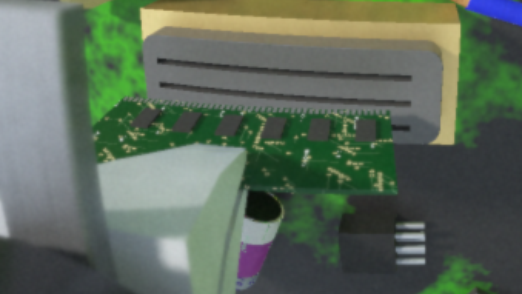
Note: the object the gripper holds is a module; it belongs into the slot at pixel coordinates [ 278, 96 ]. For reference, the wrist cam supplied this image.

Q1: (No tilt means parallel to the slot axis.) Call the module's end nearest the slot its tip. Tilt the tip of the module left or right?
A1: Right
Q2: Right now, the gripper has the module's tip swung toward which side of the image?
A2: Left
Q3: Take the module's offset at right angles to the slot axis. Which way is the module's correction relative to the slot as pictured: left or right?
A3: Right
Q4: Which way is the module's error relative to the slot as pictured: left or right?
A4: Left
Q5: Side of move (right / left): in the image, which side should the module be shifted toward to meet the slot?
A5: Right
